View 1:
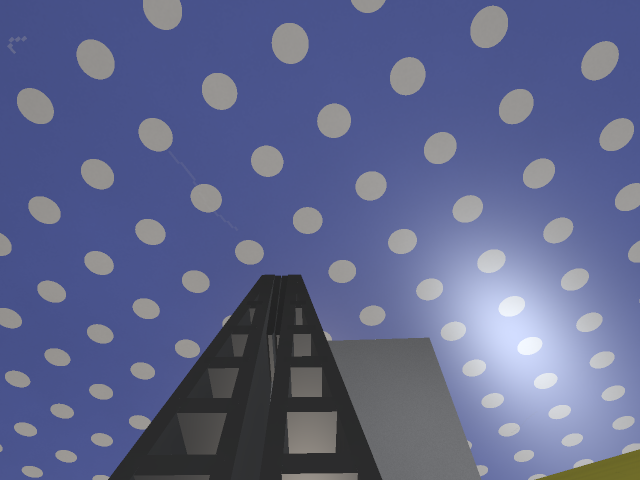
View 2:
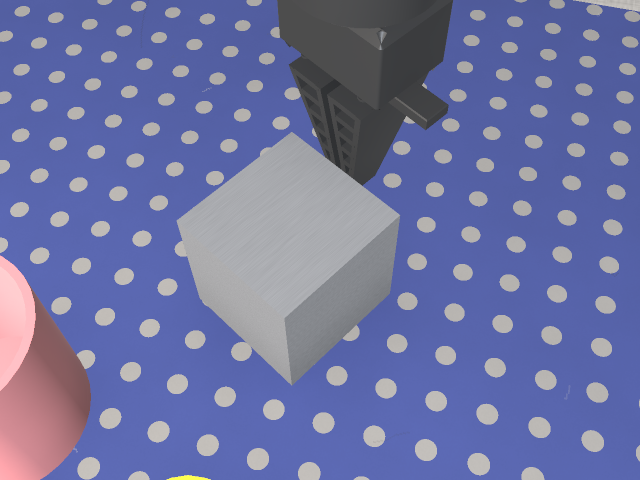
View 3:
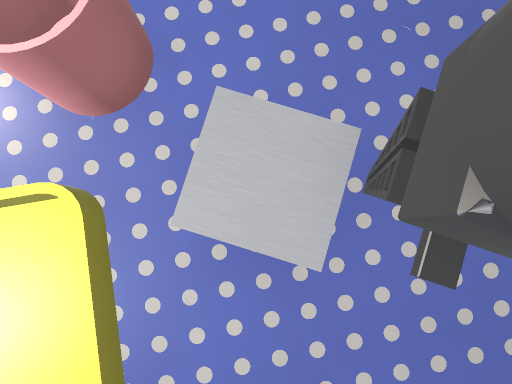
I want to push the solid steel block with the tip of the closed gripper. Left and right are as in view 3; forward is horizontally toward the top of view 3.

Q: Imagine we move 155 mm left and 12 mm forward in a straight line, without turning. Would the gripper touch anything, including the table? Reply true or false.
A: true
